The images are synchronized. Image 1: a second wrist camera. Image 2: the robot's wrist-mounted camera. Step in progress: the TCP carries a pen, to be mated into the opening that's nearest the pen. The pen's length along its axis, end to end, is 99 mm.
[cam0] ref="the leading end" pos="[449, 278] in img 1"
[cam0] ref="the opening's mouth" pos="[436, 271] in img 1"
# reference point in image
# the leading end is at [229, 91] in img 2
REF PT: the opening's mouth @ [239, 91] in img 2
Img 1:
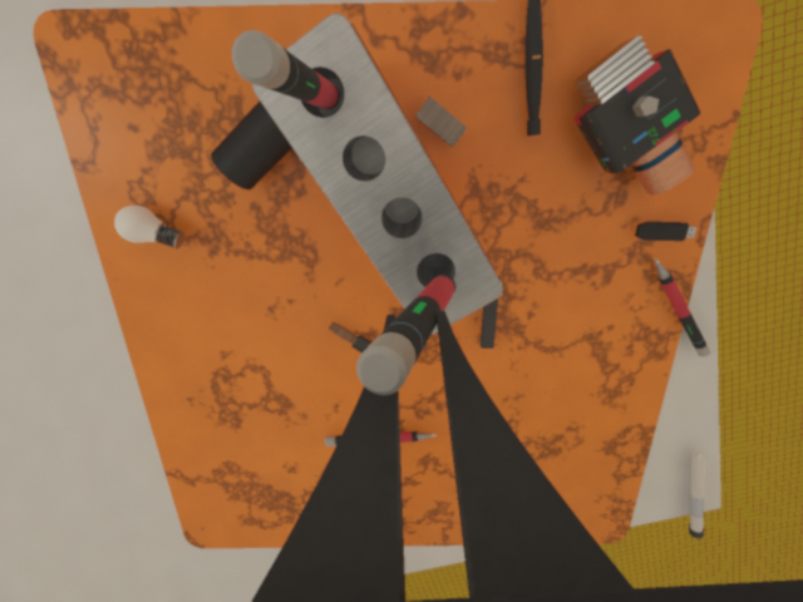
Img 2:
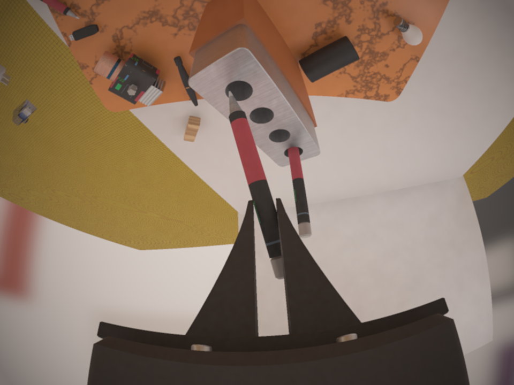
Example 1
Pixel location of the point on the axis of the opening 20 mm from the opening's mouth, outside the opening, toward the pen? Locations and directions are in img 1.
[440, 289]
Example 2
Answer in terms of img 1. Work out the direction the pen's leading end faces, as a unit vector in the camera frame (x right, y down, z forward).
[0.23, -0.21, 0.95]
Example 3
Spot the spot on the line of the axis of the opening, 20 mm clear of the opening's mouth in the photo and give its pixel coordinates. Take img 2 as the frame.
[239, 115]
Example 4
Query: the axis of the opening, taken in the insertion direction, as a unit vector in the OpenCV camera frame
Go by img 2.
[-0.06, -0.91, 0.41]
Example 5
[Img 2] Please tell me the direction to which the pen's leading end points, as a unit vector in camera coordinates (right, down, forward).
[-0.28, -0.93, 0.24]
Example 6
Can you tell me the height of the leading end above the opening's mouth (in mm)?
2.5
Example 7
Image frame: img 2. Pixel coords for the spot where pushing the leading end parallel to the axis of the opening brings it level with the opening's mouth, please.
[229, 88]
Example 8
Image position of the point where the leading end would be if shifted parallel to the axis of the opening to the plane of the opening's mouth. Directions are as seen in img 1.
[448, 276]
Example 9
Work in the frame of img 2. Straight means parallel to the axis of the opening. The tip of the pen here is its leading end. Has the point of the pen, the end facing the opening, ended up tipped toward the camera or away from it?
Toward the camera
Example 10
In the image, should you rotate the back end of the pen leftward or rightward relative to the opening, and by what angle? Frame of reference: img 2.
Leftward, 14°
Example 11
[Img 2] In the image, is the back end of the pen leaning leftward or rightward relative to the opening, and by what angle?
Rightward, 14°
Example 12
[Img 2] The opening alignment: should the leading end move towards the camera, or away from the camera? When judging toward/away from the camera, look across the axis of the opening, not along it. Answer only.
away
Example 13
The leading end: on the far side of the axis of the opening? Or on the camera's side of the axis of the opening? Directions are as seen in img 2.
camera's side
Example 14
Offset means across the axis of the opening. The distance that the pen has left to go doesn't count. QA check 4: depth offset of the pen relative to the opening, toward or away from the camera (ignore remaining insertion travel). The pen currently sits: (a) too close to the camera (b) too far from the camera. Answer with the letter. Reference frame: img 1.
b
